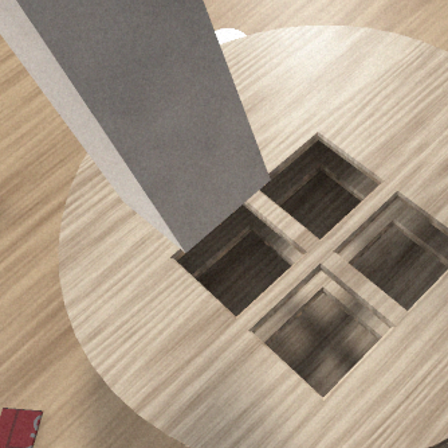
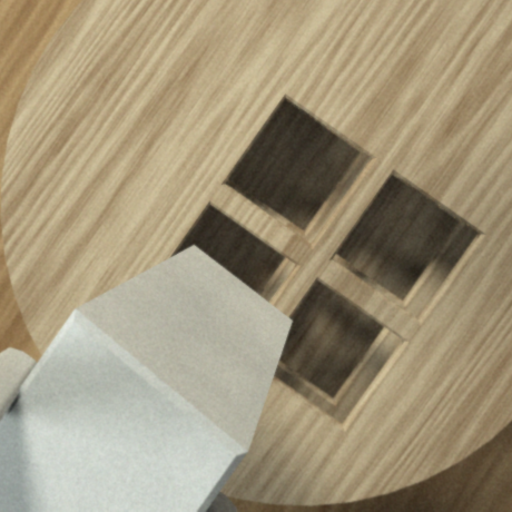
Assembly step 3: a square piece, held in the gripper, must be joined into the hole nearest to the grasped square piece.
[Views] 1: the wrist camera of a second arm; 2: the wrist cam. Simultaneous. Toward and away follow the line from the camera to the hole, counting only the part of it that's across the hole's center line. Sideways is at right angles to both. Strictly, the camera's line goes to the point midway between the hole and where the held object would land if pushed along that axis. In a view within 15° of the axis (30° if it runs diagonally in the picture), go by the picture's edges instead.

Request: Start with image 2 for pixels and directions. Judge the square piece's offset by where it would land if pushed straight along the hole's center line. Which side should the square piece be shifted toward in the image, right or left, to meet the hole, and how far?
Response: Right, 4.3 mm
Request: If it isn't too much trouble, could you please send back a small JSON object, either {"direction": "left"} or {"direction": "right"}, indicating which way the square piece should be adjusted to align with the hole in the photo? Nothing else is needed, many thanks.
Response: {"direction": "right"}
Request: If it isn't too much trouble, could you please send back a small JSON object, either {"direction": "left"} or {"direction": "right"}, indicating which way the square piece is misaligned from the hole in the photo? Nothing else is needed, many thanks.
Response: {"direction": "left"}
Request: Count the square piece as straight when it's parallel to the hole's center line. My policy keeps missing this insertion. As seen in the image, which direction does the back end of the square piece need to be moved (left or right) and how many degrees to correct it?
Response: Right, 10 degrees
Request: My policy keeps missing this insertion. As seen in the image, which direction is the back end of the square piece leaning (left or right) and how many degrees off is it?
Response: Left, 10 degrees
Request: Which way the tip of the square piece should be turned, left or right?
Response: It should be turned to the left.
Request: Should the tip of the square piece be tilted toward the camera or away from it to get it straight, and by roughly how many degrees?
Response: Toward the camera, 6°
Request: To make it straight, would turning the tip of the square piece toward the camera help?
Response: Yes
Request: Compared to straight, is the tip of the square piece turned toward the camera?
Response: No
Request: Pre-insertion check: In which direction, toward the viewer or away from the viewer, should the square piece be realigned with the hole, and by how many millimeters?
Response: Toward the viewer, 3.3 mm
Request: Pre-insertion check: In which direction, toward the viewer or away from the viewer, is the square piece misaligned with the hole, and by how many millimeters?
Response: Away from the viewer, 3.3 mm
